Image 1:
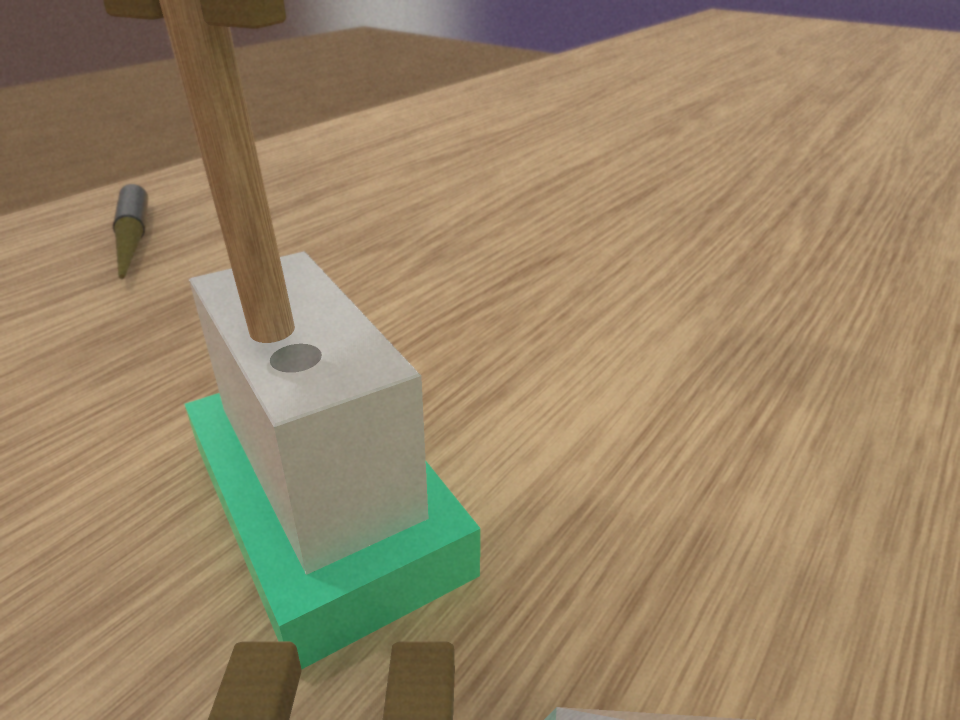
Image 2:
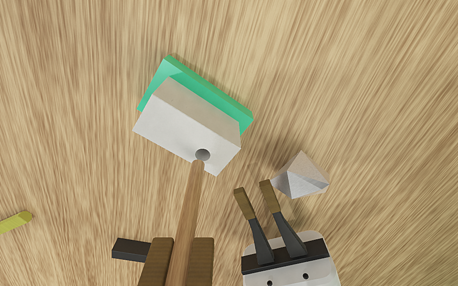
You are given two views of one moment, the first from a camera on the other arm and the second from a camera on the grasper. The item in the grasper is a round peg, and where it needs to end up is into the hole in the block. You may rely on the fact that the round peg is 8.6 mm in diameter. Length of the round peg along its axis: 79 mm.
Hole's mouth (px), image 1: (295, 357)
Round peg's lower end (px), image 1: (272, 329)
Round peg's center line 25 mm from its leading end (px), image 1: (243, 209)
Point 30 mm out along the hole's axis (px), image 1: (270, 217)
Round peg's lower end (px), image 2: (198, 164)
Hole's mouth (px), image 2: (202, 155)
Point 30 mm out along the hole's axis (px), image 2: (197, 185)
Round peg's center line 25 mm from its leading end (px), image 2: (193, 193)
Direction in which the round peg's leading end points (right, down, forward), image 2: [0.00, -0.55, 0.83]
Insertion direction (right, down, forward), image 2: [0.00, -0.51, 0.86]
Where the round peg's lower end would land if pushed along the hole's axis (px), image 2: (199, 158)
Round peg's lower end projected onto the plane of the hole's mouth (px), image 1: (278, 361)

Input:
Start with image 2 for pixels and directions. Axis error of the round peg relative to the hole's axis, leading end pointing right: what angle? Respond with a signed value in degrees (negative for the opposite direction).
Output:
-1

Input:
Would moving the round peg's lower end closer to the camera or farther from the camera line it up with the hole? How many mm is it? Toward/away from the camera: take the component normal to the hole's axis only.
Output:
3.0 mm closer
